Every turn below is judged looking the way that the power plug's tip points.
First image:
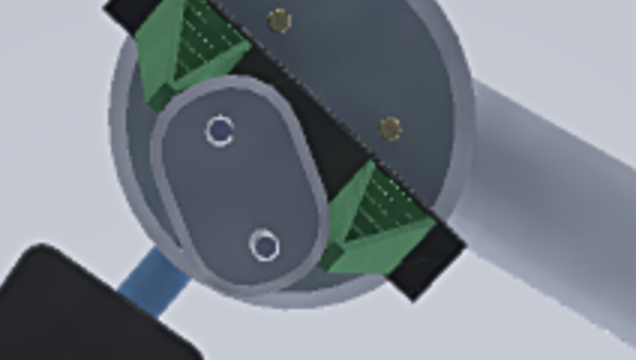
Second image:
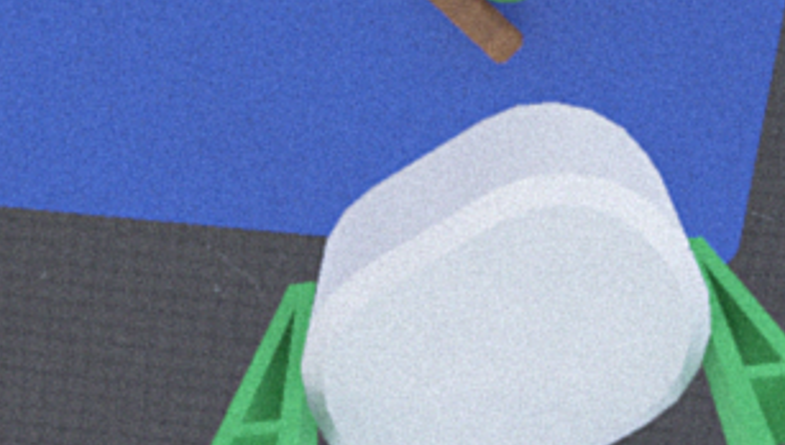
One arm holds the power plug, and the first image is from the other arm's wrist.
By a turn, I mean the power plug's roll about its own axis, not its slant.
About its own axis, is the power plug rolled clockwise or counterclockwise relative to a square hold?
counterclockwise
